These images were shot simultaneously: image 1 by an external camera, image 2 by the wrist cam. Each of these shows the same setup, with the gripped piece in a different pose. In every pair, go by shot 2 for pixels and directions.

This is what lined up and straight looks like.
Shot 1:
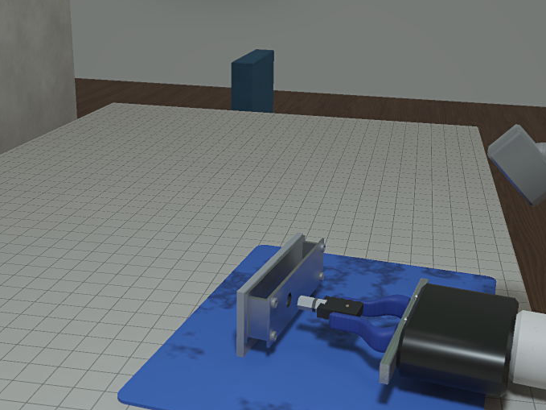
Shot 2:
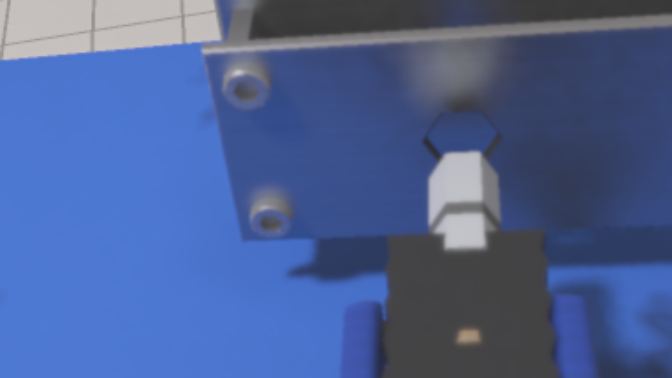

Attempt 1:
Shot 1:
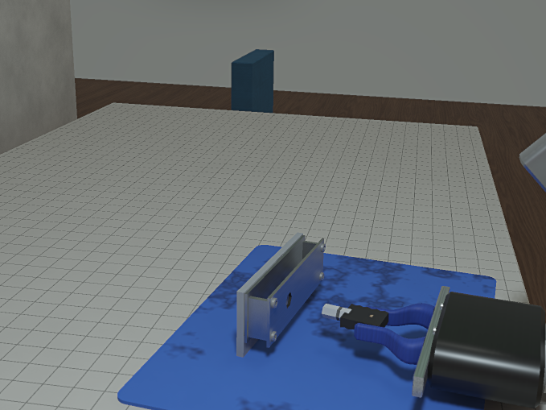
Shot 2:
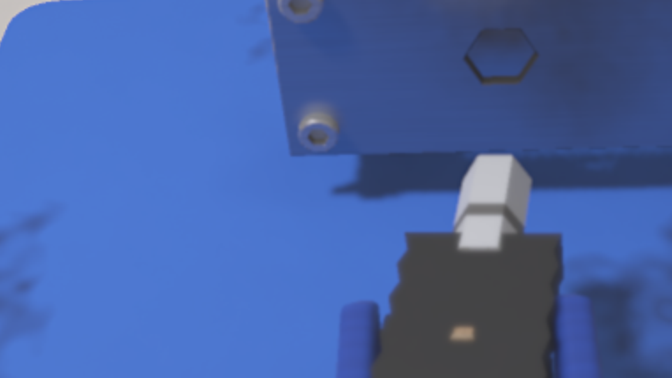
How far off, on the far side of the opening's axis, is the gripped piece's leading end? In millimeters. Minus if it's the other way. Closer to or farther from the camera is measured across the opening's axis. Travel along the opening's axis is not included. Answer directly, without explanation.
+2.2

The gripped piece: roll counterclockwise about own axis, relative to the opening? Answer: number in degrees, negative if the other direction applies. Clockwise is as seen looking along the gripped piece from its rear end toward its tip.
+4

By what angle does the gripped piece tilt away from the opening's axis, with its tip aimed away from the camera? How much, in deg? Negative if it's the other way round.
+1
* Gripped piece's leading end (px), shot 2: (497, 178)
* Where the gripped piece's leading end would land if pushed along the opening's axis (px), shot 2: (496, 69)
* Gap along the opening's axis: 25.5 mm

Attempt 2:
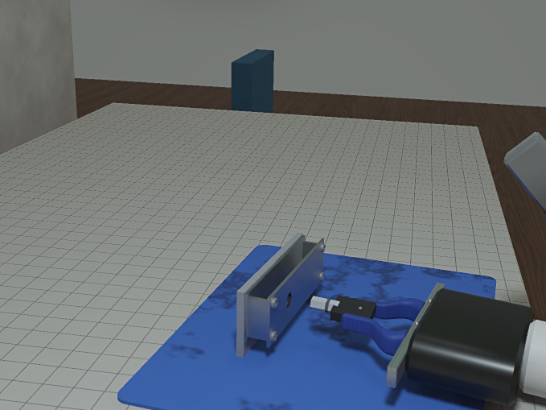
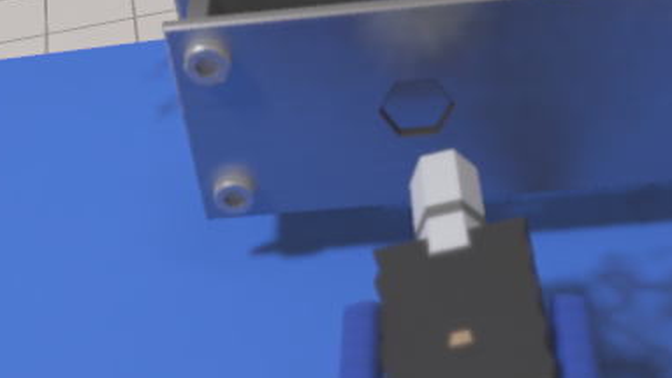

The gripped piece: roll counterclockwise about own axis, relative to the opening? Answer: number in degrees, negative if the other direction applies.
+10

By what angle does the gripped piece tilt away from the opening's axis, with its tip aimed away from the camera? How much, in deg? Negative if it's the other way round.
-2
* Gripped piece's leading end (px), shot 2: (443, 174)
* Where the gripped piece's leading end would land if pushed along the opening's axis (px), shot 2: (435, 107)
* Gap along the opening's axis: 15.7 mm

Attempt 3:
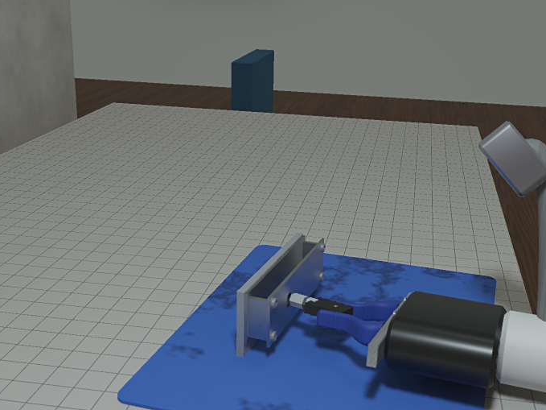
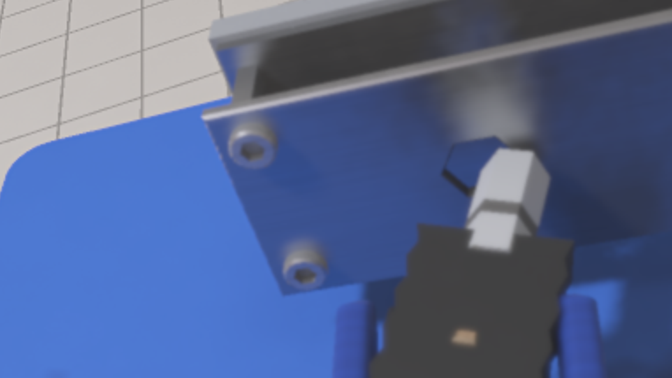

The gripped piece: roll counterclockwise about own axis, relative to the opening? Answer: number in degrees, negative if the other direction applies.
-10

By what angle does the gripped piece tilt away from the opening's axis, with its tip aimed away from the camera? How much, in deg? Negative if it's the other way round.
-1
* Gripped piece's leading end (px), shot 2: (516, 172)
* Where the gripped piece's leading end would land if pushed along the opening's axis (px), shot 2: (515, 166)
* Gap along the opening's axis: 1.1 mm

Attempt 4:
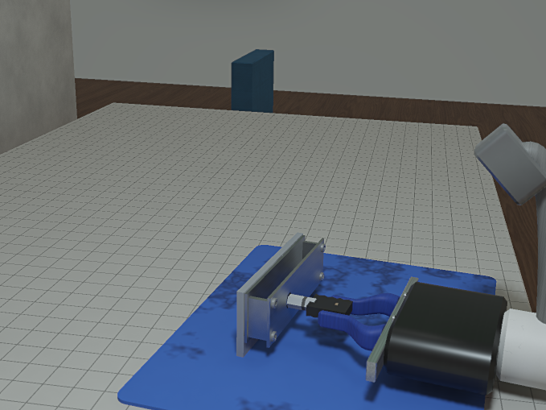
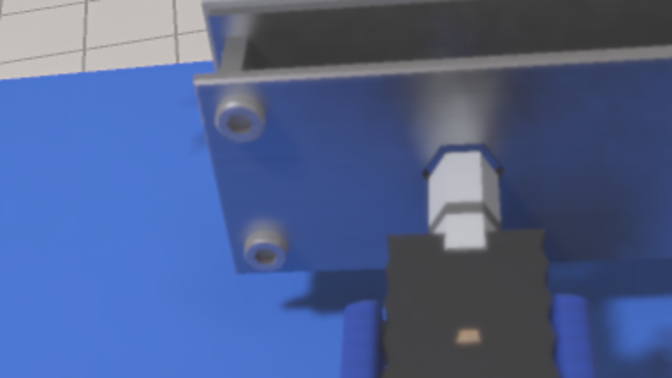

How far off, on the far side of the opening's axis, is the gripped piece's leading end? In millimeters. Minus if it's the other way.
+0.3

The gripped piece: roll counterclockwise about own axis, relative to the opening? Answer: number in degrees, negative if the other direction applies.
0

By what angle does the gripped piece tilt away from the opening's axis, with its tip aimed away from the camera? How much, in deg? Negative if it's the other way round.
0
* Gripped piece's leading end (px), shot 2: (463, 174)
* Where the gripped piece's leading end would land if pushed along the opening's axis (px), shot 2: (463, 173)
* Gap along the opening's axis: 0.2 mm

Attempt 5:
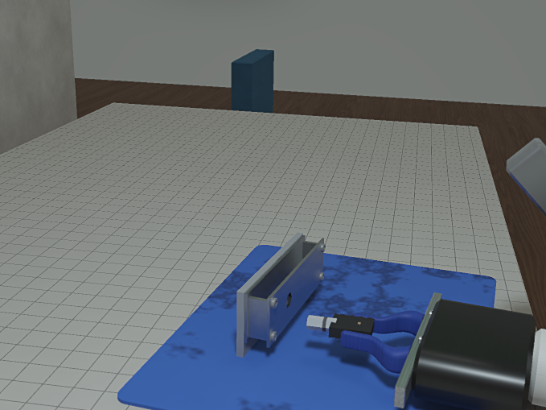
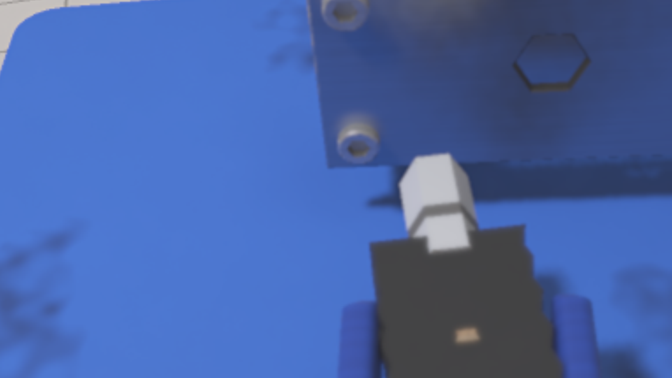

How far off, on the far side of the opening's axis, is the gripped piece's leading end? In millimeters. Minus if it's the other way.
+3.0

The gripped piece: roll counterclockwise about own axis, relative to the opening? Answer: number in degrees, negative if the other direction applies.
0

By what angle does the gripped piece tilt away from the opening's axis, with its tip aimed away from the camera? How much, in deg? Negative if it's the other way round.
0
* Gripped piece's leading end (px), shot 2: (433, 177)
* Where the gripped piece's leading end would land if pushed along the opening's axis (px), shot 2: (432, 91)
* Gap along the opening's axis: 19.8 mm
